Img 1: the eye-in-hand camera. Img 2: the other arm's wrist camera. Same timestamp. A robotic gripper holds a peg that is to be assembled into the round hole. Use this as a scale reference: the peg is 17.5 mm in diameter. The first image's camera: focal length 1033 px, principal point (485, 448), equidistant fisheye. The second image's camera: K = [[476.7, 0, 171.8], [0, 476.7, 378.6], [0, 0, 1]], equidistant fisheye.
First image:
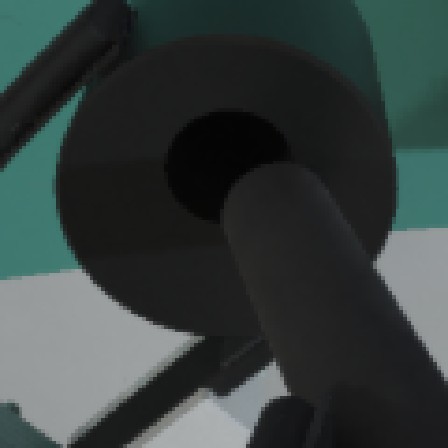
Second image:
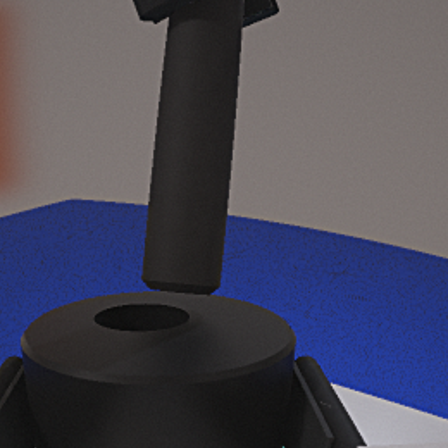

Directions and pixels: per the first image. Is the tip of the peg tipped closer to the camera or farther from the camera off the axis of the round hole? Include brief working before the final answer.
Tip at (273, 208)
50 mm back along its center line: (359, 376)
If it were straight, that would be at (272, 408)
The difference has a component of 27.5 px closer to the camera
At about 6.41 px/mm, that's 27.5 / 6.41 = 4.3 mm
Its rear end leans asin(4.3 / 50) = 5° that way, so its tip points farther from the camera
=> Farther
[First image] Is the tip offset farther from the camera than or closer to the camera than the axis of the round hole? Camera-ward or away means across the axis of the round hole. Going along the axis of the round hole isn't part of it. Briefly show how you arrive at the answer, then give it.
The first image: tip at (273, 208), round hole at (229, 168)
The second image: tip at (180, 291), round hole at (141, 316)
Let g be the gap along the axis, d the offset away from the first image's camera, and s the offset to the right in the first image
s ≈ 7.6 mm
In the first image it looks 5.7 mm out along the axis: 0.45 g + 0.89 d - 0.04 s = 5.7
In the second image it looks 5.2 mm out along the axis: 0.96 g - 0.22 d + 0.19 s = 5.2
Solving: g = 4.9 mm, d = 4.3 mm
=> Farther
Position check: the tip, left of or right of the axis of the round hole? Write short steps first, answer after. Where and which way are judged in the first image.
Tip at (273, 208), round hole at (229, 168)
Gap along the axis ≈ 5.0 mm
Pushed straight in, it lands at (274, 193)
Its miss has a component of 46.2 px right
Scale that way ≈ 6.09 px/mm
Offset = 46.2 / 6.09 = 7.6 mm
=> Right
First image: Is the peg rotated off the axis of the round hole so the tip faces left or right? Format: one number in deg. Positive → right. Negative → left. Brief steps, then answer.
Tip at (273, 208)
50 mm back along its center line: (359, 376)
If it were straight, that would be at (272, 408)
The difference has a component of 84.6 px right
At about 8.18 px/mm, that's 84.6 / 8.18 = 10.3 mm
Its rear end leans asin(10.3 / 50) = 12° that way, so its tip points left
=> -12
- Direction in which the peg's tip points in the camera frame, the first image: [-0.37, -0.59, 0.71]
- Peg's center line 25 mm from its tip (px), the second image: (190, 181)
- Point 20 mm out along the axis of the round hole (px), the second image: (140, 225)
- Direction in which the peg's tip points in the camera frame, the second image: [-0.09, 0.97, 0.21]
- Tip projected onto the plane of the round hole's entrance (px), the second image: (179, 313)
